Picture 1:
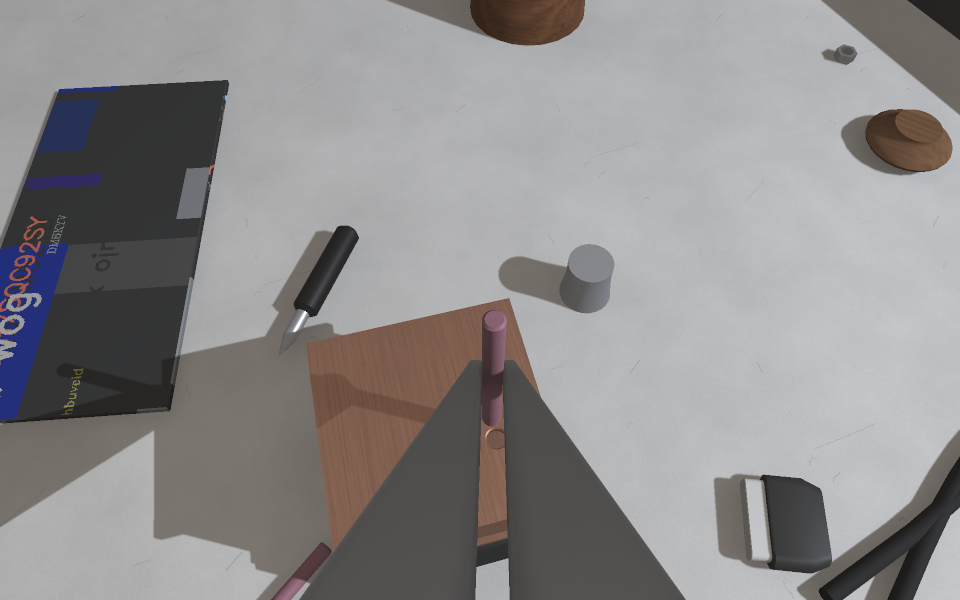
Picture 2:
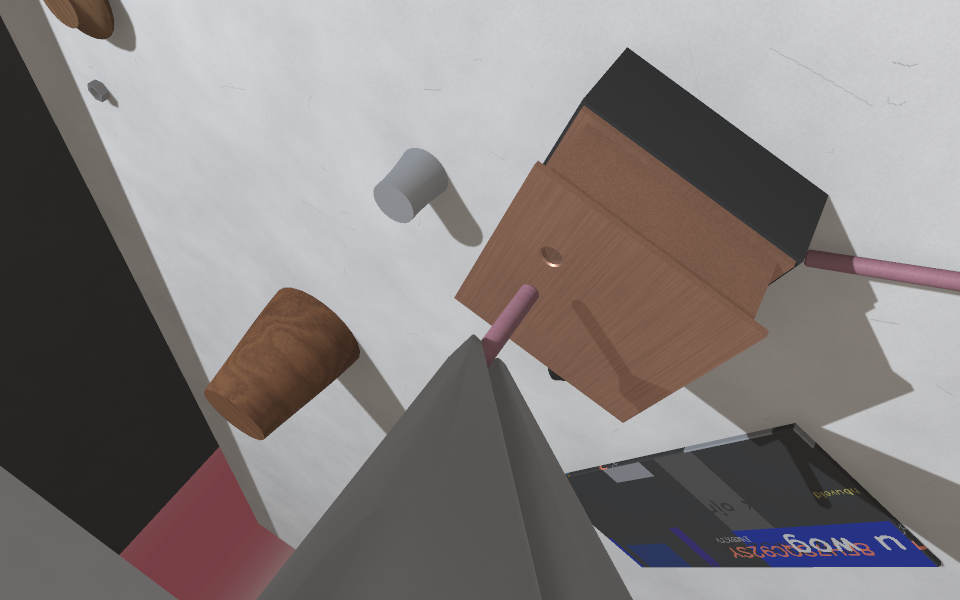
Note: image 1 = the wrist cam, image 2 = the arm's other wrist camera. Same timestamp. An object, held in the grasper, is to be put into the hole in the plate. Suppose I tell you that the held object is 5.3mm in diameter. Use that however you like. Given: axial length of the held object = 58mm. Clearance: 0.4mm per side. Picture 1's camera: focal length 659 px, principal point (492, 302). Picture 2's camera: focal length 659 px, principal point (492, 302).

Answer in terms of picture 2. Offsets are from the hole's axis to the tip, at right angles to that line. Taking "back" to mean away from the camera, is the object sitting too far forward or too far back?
too far back
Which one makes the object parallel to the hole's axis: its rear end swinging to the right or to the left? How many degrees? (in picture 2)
0.7° right
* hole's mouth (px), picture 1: (496, 438)
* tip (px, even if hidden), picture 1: (491, 418)
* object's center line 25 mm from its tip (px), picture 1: (492, 382)
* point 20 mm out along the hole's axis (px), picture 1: (496, 413)
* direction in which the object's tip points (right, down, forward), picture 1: [-0.01, 0.51, 0.86]
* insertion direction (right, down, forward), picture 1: [0.00, 0.51, 0.86]
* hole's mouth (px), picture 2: (551, 256)
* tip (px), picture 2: (531, 290)
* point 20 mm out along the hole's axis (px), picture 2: (514, 307)
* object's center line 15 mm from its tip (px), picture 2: (502, 330)
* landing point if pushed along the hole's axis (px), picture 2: (550, 263)
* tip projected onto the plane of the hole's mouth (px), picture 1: (491, 431)
